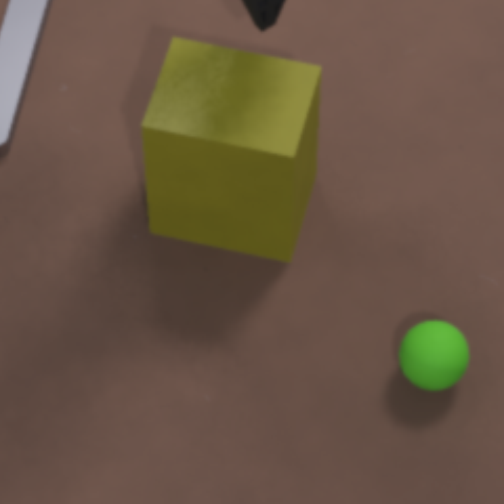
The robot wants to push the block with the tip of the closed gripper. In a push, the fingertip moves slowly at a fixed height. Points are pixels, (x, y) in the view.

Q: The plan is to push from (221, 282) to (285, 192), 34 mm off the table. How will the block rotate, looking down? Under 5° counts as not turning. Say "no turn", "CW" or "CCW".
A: CCW
